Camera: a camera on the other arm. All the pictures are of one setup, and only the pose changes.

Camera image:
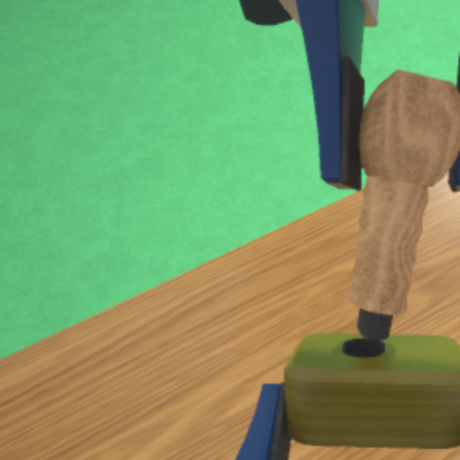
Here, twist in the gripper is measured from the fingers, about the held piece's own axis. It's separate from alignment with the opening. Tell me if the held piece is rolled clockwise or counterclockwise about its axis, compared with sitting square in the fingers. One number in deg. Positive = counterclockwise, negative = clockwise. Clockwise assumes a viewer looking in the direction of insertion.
23

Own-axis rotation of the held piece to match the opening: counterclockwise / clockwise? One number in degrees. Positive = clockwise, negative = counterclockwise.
11

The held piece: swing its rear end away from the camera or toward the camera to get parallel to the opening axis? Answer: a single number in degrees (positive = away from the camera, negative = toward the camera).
0

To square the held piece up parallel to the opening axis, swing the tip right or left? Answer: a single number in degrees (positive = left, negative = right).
-8

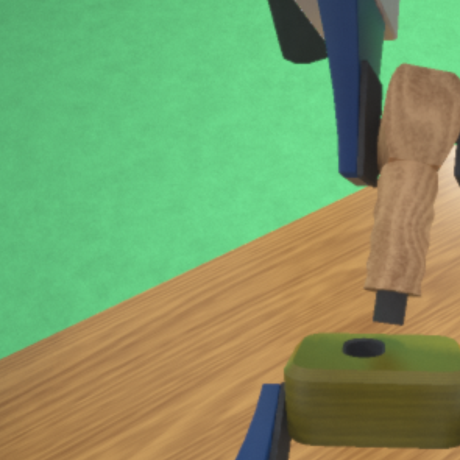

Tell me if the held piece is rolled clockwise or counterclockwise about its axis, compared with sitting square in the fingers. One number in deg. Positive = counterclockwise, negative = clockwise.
19

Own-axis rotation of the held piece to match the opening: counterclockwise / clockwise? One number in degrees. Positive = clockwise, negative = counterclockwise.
3

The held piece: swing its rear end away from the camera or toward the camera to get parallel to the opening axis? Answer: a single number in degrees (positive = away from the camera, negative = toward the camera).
-15

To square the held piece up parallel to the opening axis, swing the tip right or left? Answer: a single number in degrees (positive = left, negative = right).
-7

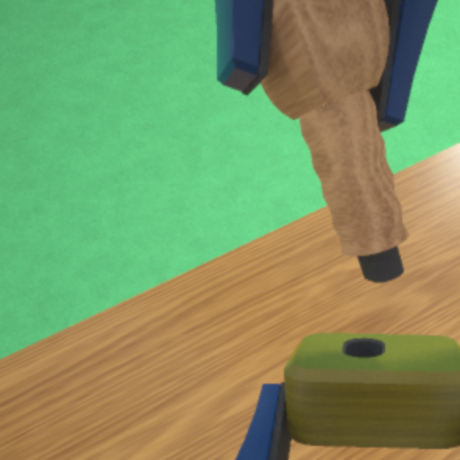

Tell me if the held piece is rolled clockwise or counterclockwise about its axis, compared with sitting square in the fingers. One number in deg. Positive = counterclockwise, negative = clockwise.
-1

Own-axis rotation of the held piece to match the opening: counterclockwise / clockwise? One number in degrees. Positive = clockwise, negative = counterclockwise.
28

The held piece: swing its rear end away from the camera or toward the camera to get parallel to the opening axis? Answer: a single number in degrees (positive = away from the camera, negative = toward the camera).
7

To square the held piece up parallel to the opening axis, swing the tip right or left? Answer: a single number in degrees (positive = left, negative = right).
18

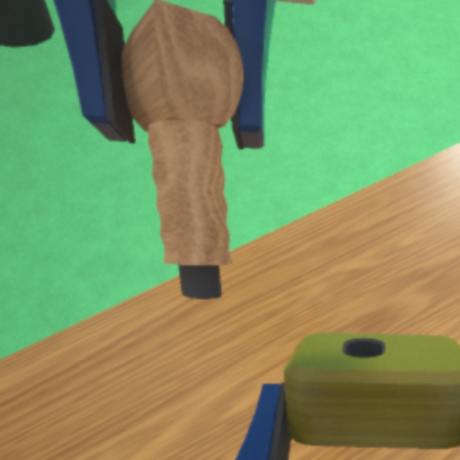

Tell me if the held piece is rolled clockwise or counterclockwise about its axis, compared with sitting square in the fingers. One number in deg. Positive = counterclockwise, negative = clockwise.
28

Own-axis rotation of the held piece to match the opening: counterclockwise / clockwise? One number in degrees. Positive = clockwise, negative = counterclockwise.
39

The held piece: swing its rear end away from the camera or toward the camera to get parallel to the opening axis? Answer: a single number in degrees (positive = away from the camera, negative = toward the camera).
-6

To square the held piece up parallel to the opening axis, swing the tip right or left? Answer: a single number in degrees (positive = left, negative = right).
-1

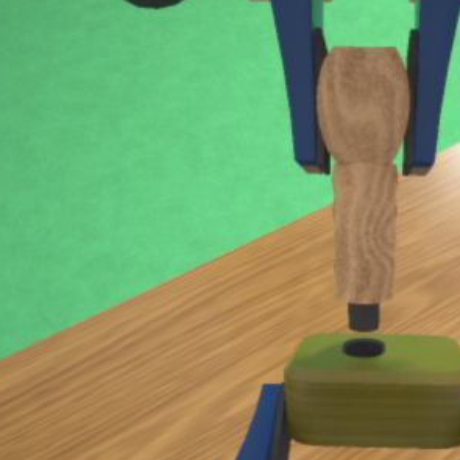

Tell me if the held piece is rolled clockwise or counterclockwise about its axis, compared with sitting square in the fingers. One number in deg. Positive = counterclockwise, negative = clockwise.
0

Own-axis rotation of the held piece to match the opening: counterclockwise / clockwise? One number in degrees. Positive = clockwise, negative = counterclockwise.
0

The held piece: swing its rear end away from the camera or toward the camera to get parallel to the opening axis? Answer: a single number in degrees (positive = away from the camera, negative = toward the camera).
0

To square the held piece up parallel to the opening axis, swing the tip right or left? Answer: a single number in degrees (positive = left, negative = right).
0

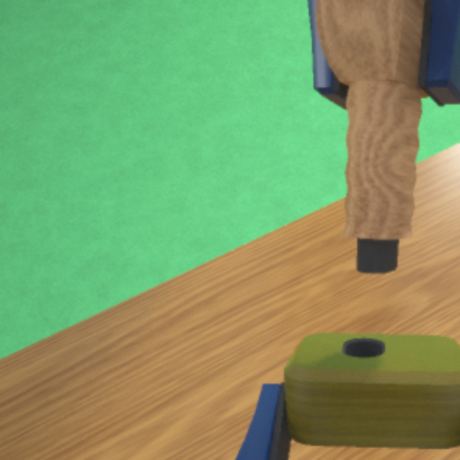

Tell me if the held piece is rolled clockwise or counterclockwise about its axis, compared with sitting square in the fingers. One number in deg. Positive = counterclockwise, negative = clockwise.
0

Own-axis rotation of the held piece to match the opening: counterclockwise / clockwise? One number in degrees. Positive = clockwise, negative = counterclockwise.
-24

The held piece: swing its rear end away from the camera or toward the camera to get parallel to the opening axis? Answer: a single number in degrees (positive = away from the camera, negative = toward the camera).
-1

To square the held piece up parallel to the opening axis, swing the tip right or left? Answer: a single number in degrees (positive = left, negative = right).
-2

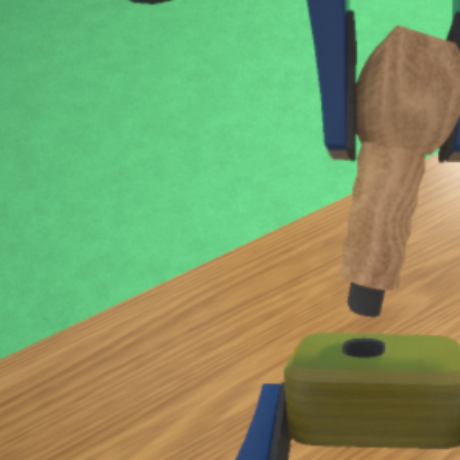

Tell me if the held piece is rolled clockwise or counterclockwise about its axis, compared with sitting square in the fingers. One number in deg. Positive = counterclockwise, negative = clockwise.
11

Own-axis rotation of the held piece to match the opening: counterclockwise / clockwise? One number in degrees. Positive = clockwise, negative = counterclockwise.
12

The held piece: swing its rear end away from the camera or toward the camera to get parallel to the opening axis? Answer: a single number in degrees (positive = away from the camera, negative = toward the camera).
1

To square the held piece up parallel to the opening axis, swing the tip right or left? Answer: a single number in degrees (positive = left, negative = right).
-10

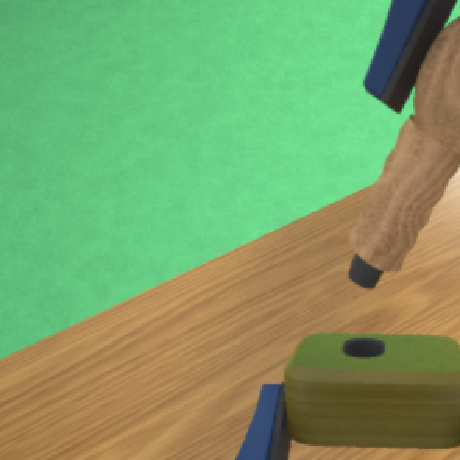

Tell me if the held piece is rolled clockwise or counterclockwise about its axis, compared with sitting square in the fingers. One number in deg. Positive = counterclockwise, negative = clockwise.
17

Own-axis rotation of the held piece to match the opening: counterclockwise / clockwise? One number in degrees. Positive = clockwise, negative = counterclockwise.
2

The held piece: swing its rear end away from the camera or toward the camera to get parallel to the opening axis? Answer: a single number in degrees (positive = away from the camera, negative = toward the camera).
16

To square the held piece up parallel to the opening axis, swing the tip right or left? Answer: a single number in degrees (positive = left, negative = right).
-26
